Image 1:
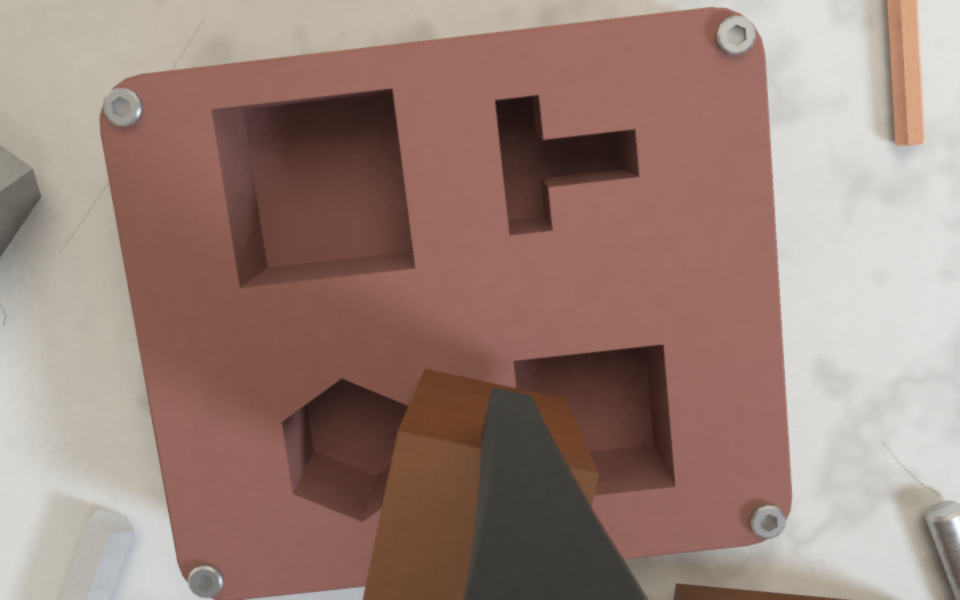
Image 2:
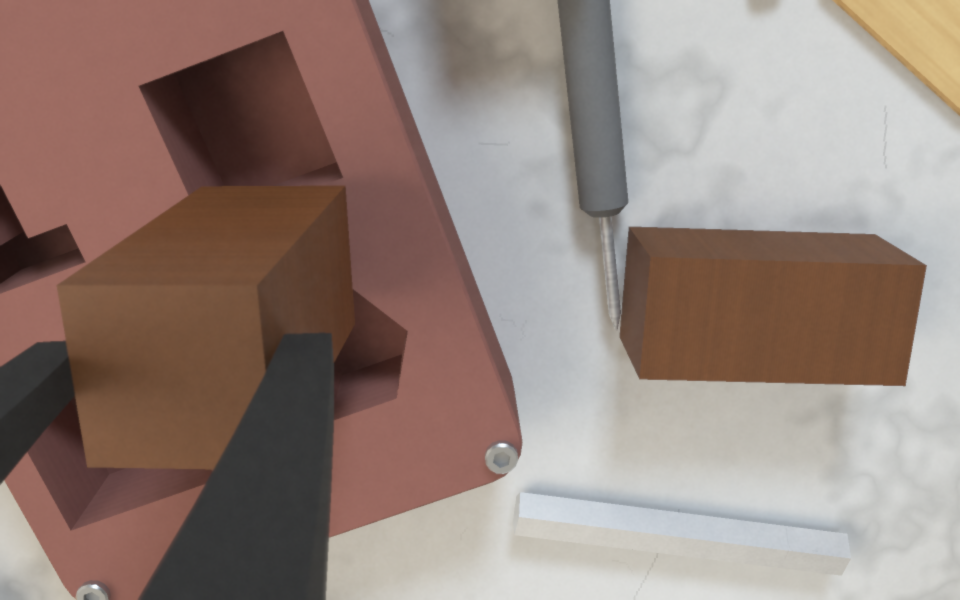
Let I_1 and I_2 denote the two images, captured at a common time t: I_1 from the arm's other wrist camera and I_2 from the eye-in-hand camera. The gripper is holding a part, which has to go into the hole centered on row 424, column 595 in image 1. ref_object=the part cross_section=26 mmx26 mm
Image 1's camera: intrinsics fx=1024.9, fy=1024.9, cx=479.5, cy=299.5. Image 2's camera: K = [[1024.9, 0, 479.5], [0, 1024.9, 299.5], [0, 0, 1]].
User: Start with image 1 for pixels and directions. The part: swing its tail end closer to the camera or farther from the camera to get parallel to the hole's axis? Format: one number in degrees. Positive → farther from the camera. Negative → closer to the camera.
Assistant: 6
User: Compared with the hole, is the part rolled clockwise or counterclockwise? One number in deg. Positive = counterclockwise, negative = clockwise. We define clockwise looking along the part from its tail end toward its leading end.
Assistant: -19
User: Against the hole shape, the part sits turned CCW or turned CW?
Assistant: CW
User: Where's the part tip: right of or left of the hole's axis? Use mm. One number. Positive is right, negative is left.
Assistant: -22.0
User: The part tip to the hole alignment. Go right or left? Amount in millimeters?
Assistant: Right, 22.0 mm
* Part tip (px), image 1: (480, 453)
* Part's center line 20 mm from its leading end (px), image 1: (479, 480)
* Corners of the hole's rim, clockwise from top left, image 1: (513, 360), (663, 344), (675, 486), (529, 502)
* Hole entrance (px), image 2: (242, 132)
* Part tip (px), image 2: (279, 256)
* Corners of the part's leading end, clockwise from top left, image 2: (201, 186), (345, 185), (355, 323), (217, 323)
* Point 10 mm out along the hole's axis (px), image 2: (231, 140)
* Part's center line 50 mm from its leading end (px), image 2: (183, 363)
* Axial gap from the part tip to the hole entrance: 10.2 mm
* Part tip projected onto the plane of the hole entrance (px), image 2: (288, 242)
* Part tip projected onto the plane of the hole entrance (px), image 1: (480, 435)
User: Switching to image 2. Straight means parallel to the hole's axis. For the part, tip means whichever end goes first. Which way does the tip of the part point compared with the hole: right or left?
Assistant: Right
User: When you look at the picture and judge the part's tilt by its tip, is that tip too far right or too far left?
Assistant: The tip is too far right.
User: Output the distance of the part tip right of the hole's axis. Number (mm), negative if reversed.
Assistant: 7.2
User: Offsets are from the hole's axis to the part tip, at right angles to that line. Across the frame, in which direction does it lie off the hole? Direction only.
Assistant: right
